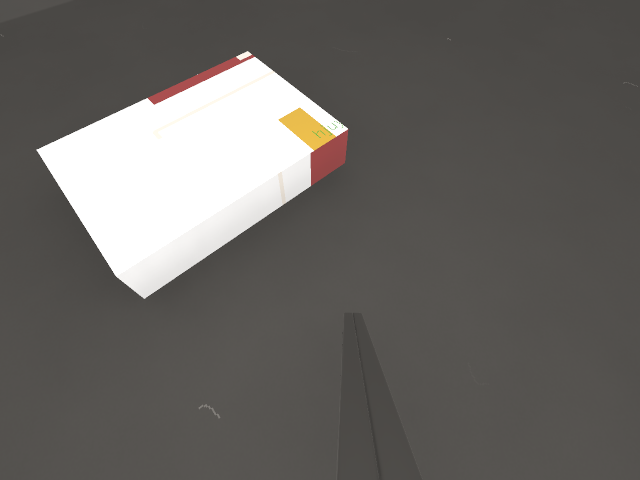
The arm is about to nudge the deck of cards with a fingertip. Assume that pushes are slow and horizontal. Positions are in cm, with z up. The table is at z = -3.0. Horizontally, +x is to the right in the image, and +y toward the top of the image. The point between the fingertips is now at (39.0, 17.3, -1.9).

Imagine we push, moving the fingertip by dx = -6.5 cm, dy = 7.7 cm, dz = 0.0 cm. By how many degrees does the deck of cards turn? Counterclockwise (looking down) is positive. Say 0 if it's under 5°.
0

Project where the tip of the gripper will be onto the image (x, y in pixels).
(190, 140)
